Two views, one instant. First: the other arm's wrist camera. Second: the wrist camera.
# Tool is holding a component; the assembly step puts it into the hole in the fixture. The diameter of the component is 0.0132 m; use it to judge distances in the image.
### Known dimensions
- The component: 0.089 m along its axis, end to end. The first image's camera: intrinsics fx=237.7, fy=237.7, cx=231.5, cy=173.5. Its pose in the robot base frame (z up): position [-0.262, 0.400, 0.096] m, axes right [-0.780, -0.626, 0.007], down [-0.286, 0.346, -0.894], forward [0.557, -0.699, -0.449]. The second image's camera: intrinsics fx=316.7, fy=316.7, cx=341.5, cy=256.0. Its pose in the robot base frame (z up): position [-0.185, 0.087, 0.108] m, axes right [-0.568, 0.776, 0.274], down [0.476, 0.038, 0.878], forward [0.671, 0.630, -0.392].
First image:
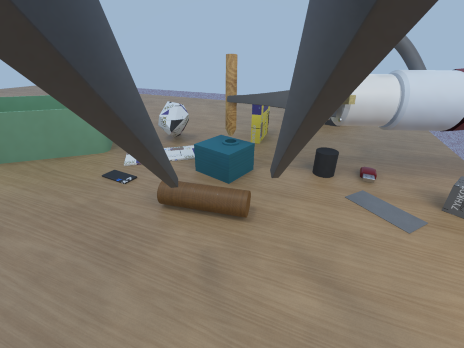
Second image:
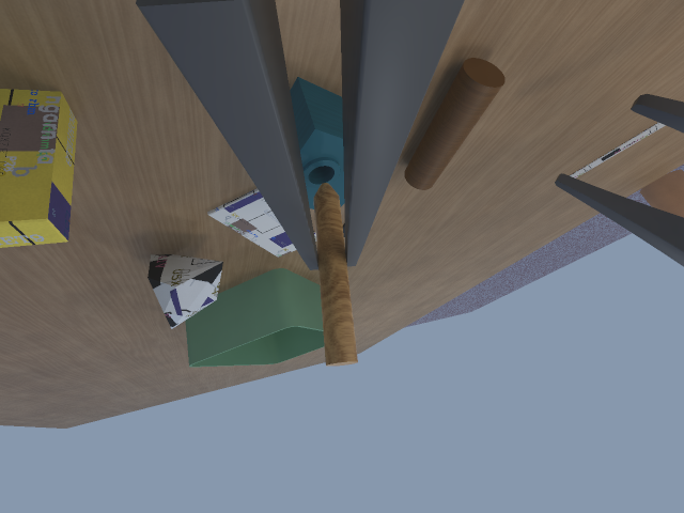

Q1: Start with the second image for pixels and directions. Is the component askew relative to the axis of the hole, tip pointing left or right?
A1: right
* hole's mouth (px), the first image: (230, 140)
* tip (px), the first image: (230, 135)
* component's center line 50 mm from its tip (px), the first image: (231, 91)
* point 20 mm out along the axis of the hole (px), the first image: (230, 124)
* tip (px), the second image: (325, 185)
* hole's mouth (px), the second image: (321, 175)
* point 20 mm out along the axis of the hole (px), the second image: (331, 206)
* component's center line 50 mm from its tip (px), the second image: (333, 275)
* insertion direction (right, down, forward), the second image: [-0.27, -0.88, 0.39]
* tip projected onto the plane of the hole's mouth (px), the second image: (321, 175)
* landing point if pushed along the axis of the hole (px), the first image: (230, 140)
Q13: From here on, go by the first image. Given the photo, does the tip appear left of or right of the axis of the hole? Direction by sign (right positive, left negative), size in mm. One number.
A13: 0.0
